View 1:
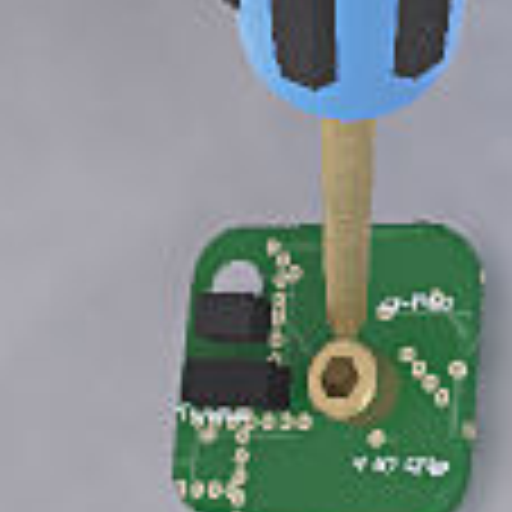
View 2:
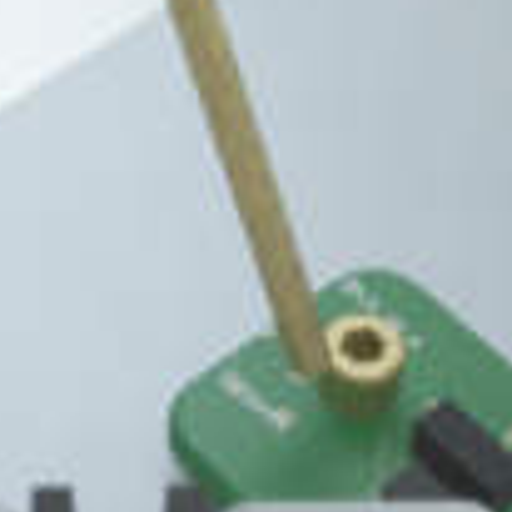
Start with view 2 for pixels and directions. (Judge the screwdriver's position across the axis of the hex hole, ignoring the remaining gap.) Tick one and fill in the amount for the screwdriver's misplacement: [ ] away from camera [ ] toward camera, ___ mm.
Toward camera, 3 mm
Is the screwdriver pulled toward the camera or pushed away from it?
pulled
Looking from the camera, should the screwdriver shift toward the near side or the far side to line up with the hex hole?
Far side
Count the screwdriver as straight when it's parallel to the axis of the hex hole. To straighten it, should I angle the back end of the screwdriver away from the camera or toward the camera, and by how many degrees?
Toward the camera, 16.5 degrees
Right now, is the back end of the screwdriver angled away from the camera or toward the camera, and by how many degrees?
Away from the camera, 16.5 degrees
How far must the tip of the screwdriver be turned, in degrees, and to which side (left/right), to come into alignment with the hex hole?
20.6 degrees, left
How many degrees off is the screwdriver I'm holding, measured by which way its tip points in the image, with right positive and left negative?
20.6°
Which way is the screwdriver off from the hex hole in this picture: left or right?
left
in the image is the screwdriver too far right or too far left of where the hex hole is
too far left
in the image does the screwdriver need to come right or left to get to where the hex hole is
right
